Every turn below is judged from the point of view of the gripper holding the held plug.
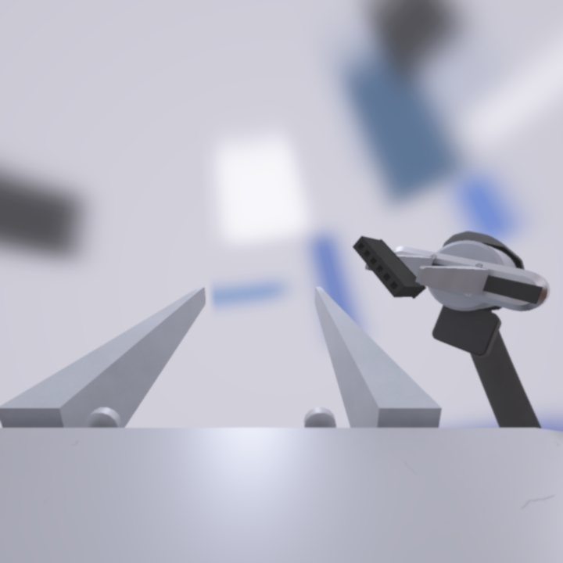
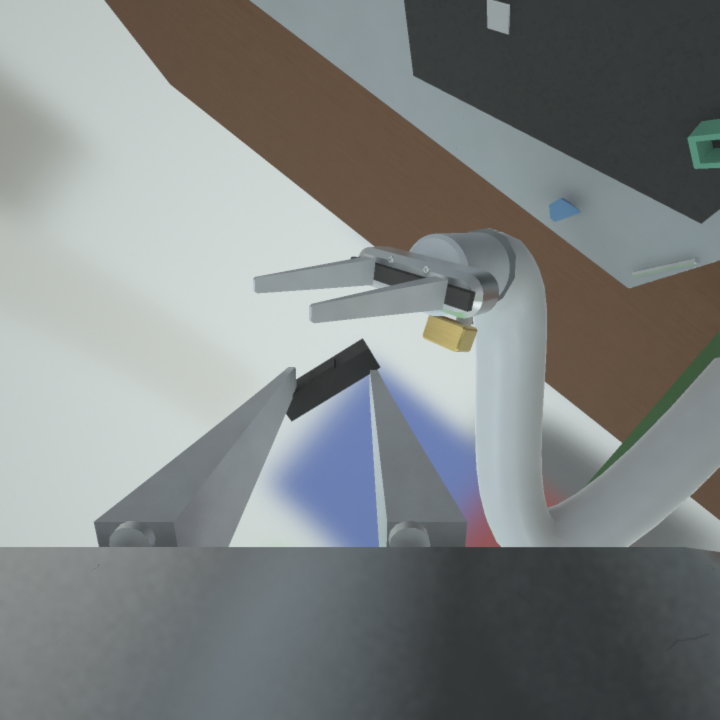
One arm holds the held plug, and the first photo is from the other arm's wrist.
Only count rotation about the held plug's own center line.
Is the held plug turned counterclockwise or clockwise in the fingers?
Counterclockwise

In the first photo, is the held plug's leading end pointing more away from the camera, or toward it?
Toward
